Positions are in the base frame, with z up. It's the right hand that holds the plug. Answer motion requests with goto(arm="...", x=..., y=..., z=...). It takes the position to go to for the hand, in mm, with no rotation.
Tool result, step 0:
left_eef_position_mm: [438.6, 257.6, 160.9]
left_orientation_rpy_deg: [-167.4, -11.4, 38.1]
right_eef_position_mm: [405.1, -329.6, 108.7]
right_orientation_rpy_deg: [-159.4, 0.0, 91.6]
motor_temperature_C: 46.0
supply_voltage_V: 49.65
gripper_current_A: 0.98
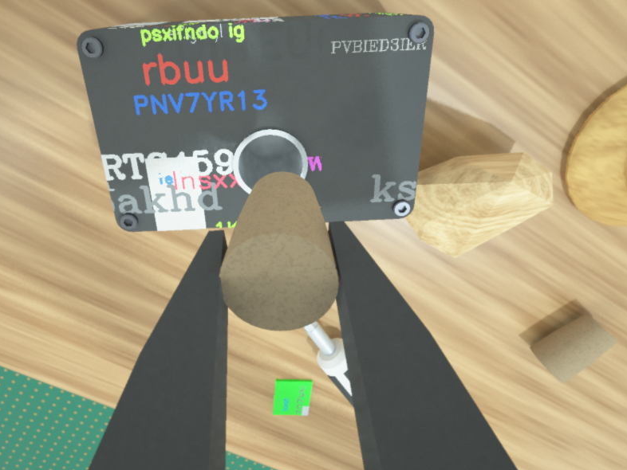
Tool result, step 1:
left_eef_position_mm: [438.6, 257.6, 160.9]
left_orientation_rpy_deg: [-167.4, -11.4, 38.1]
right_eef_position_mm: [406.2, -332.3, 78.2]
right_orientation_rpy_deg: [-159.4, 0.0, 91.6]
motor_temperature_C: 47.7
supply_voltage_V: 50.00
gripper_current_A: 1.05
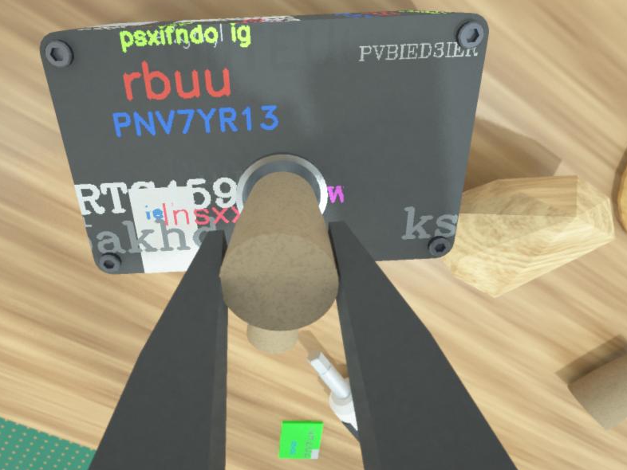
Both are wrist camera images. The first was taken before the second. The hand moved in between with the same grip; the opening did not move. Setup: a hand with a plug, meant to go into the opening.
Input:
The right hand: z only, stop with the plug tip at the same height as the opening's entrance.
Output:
goto(arm="right", x=406.2, y=-332.3, z=72.2)
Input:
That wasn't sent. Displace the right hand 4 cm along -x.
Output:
goto(arm="right", x=366.2, y=-332.3, z=78.2)
